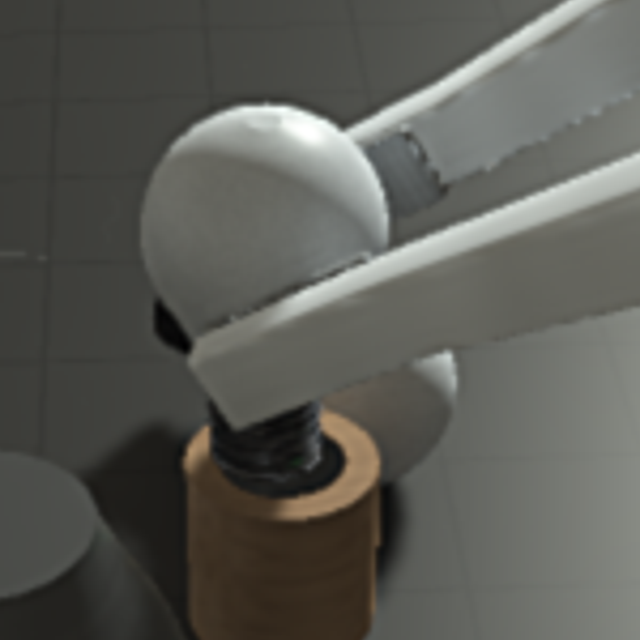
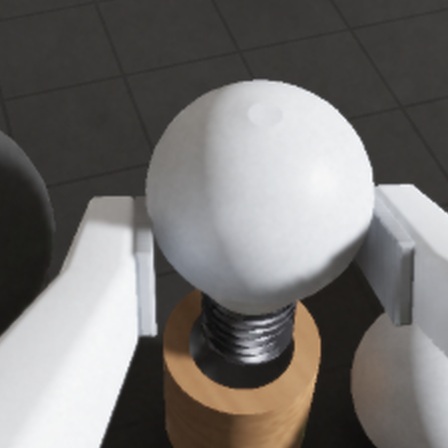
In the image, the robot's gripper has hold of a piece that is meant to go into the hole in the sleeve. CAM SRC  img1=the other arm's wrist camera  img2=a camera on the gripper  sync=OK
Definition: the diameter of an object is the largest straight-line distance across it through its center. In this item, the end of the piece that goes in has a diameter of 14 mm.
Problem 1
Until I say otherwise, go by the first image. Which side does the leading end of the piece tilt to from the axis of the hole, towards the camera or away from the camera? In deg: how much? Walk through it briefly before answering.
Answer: If it were straight, the piece would be seen about 54° from end-on
It's seen about 54° from end-on
Its back end leans 54 - 54 = 0°
Answer: 0°

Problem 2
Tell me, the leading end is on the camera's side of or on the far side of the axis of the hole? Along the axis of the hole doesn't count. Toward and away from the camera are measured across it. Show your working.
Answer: The first image: leading end at [264, 450], hole at [282, 460]
The second image: leading end at [246, 326], hole at [241, 342]
Let g be the gap along the axis, d the offset away from the first image's camera, and s the offset to the right in the first image
s ≈ -2.1 mm
In the first image it looks 1.2 mm out along the axis: 0.81 g + 0.59 d = 1.2
In the second image it looks 0.6 mm across the axis (right is positive): 0.94 d + 0.34 s = 0.6
Solving: g = 0.5 mm, d = 1.4 mm
Answer: far side

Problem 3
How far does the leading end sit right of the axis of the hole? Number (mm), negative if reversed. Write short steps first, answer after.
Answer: Leading end at [264, 450], hole at [282, 460]
Gap along the axis ≈ 0.5 mm
Pushed straight in, it lands at [264, 453]
Its miss has a component of 17.5 px left
Scale that way ≈ 8.3 px/mm
Offset = 17.5 / 8.3 = 2.1 mm
Answer: -2.1

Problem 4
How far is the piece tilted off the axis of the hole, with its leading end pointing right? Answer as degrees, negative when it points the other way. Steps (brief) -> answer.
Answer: Leading end at [264, 450]
30 mm back along its center line: [264, 236]
If it were straight, that would be at [264, 236]
The difference has a component of 0.0 px left
At about 8.81 px/mm, that's 0.0 / 8.81 = 0.0 mm
Its back end leans asin(0.0 / 30) = 0° that way
Answer: 0
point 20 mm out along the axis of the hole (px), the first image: [282, 320]
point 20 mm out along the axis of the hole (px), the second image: [248, 262]
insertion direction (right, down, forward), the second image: [0.01, 0.67, 0.74]
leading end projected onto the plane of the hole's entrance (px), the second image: [246, 328]
